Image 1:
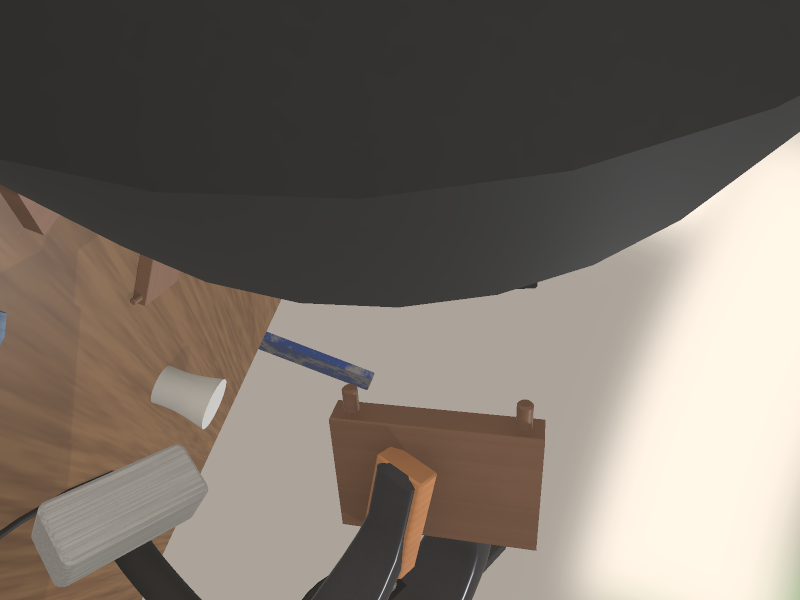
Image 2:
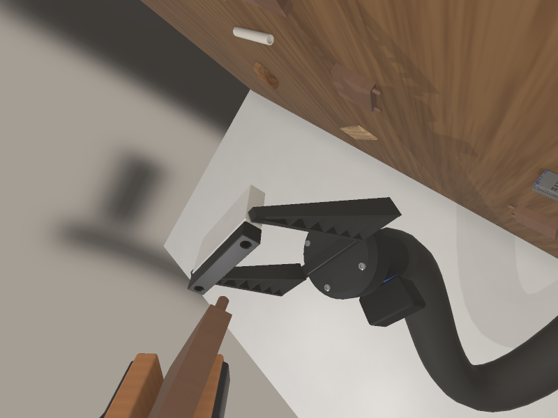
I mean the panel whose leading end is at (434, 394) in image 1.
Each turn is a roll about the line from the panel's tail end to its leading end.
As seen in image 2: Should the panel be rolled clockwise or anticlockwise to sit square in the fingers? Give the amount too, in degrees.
Anticlockwise, 27°
